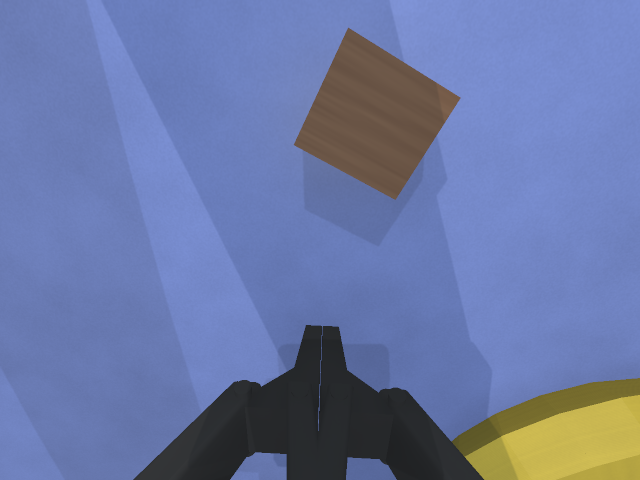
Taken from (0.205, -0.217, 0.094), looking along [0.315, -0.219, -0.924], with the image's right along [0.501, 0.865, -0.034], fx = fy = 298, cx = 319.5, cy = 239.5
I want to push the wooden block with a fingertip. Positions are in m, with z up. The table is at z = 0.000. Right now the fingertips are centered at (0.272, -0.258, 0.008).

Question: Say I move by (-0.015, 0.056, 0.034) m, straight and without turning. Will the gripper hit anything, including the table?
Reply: No
